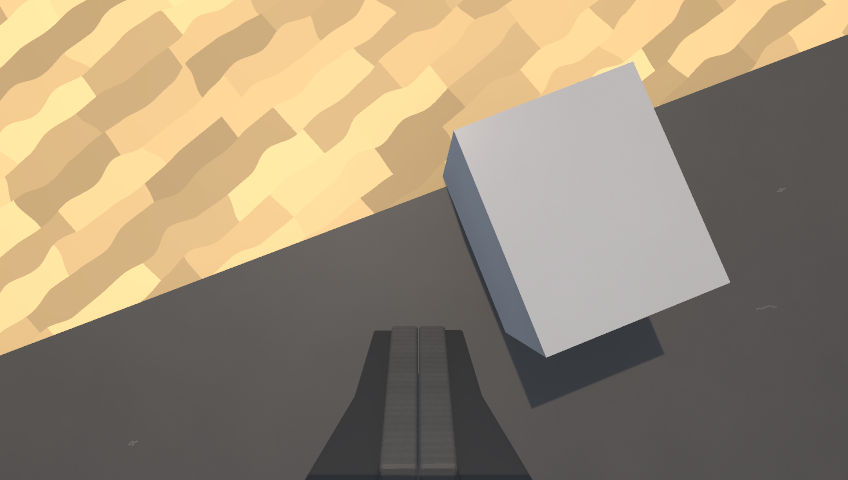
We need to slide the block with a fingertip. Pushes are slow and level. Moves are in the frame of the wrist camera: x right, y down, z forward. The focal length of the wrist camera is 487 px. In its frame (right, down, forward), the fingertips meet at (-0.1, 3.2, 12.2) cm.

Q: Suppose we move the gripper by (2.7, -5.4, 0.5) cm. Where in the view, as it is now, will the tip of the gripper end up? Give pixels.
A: (520, 154)

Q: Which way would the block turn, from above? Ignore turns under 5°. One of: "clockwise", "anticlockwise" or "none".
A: clockwise

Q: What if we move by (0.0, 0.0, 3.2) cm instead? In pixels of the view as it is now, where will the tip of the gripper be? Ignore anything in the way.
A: (419, 339)

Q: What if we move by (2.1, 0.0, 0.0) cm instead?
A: (502, 366)

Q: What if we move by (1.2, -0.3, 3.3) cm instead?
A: (458, 329)
